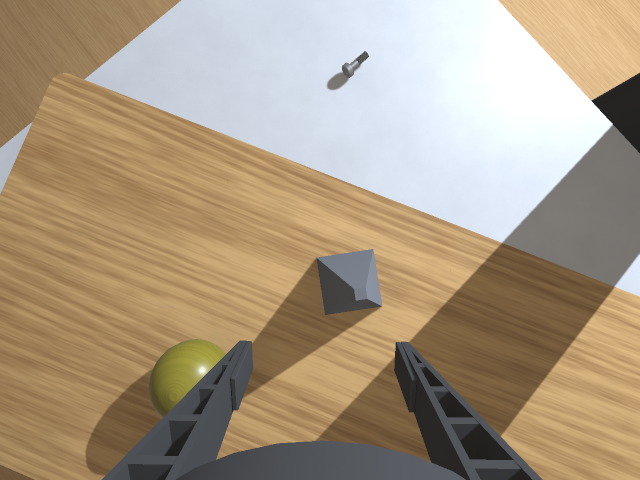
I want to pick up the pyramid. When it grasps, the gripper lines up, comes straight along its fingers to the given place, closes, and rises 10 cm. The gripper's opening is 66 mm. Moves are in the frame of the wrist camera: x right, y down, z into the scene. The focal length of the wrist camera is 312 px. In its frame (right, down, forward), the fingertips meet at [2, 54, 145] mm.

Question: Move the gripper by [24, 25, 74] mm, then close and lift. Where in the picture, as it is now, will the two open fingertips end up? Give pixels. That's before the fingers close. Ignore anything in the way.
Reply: [309, 352] and [403, 352]

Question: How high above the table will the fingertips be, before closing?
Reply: 39 mm

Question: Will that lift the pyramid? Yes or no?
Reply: No
